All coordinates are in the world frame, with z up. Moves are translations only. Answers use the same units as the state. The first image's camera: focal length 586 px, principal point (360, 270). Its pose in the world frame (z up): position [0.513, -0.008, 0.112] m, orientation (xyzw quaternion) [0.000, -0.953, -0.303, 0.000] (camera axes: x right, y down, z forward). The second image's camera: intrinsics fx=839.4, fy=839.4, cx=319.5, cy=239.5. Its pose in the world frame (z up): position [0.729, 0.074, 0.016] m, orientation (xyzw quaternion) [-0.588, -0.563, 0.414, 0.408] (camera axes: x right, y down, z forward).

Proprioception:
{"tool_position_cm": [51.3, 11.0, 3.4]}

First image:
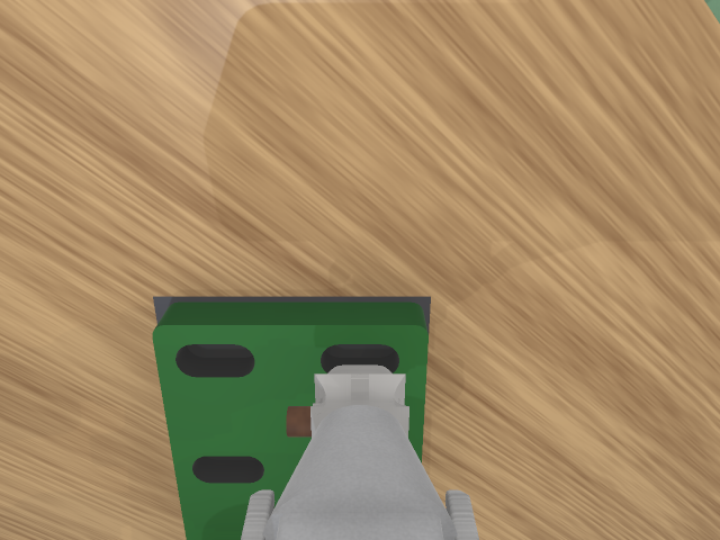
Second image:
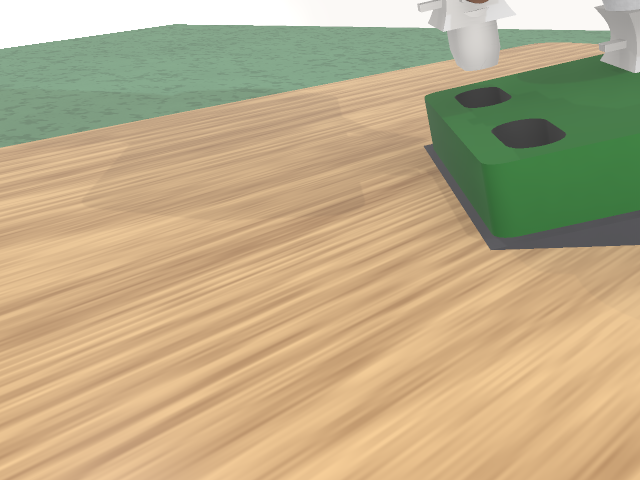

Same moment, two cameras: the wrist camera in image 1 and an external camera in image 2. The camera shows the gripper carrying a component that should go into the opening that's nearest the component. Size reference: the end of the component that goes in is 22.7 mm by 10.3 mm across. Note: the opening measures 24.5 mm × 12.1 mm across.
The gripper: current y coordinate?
11.0
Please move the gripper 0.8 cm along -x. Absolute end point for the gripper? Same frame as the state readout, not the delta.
[50.5, 11.0, 3.4]
